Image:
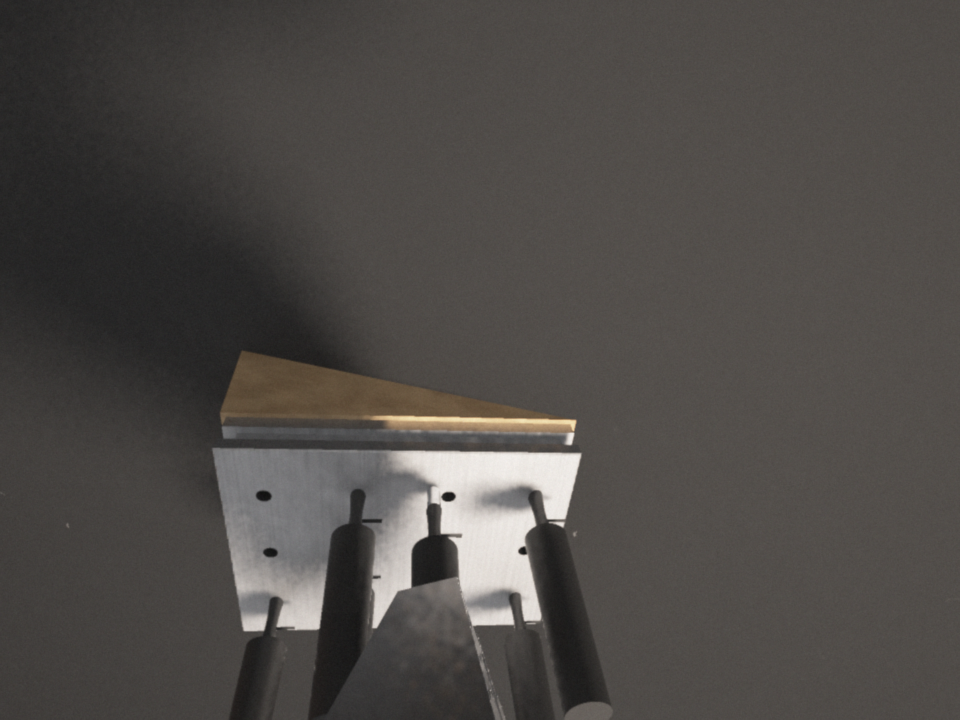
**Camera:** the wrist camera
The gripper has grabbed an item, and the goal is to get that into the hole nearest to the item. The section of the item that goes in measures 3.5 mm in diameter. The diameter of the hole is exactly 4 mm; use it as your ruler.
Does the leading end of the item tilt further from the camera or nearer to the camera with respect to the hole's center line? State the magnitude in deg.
6° further
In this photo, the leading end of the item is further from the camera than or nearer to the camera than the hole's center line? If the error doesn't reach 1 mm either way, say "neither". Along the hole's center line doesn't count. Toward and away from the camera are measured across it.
Nearer
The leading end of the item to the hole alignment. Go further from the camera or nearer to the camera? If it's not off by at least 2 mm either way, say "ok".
Further
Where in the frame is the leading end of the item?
(433, 489)
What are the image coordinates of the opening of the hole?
(448, 496)
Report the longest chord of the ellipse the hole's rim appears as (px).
15
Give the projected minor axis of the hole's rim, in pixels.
11
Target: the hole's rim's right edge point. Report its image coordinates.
(456, 496)
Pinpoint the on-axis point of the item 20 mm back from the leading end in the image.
(434, 543)
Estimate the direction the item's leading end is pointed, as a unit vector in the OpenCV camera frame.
[-0.08, -0.44, 0.89]
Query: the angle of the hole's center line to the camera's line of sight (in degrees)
45
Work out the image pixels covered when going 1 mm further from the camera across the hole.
2.7
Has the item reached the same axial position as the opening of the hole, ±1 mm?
Yes
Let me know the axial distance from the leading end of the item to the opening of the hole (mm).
0.3
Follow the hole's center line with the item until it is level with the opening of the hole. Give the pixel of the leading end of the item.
(433, 488)
